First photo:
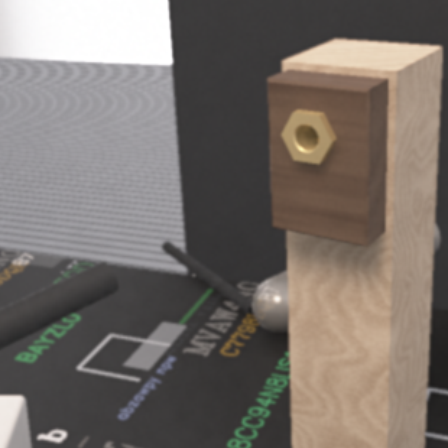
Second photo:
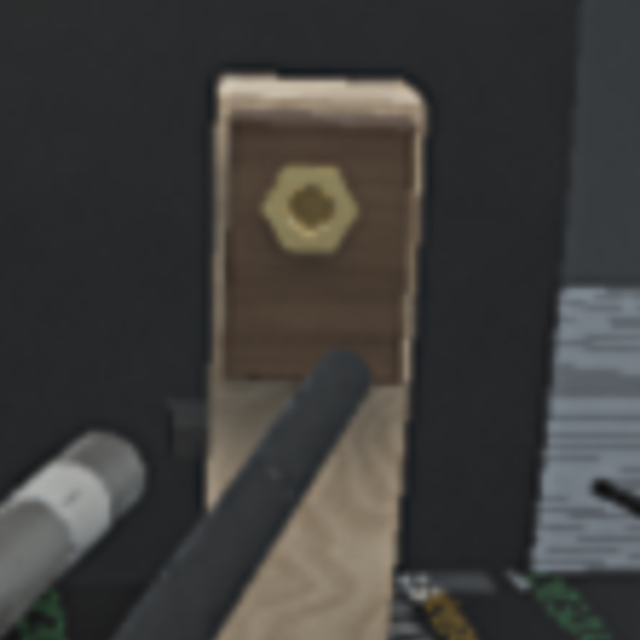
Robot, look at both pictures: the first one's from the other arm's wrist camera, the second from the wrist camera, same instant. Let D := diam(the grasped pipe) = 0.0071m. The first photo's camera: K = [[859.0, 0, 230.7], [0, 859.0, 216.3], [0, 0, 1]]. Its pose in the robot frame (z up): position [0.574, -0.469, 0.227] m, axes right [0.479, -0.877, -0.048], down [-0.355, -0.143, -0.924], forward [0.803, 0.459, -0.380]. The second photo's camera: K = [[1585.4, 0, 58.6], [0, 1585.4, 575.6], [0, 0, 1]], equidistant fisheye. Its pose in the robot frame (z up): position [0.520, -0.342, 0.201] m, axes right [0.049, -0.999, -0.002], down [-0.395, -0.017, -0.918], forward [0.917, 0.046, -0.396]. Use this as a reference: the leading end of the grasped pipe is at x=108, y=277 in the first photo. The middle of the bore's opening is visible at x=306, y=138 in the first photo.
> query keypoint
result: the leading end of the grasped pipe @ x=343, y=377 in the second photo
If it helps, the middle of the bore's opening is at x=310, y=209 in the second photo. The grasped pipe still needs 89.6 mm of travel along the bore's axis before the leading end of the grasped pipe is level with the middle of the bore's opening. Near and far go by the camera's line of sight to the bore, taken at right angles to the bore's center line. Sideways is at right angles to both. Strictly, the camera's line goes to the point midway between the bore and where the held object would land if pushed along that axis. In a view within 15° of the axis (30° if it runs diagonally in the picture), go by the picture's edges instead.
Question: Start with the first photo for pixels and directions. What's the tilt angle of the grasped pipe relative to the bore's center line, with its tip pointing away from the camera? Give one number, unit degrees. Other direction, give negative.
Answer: -14.4
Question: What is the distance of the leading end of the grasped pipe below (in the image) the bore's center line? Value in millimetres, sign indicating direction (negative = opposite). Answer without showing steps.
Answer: 5
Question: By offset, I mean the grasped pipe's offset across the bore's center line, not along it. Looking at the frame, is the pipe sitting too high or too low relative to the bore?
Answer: Too low
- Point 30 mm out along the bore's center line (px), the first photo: x=250, y=169
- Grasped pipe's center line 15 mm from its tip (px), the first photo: x=46, y=307
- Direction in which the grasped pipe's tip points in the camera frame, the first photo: [0.74, -0.35, 0.58]
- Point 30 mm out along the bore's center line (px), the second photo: x=315, y=242
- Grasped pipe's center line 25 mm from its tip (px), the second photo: x=292, y=453
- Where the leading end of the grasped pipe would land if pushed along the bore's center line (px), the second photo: x=321, y=235
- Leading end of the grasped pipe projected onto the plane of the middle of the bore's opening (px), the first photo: x=312, y=153
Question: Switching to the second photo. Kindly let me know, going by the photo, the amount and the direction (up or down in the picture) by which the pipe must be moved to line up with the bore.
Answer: Up, 4 mm
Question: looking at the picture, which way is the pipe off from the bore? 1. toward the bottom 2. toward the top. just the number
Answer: 1
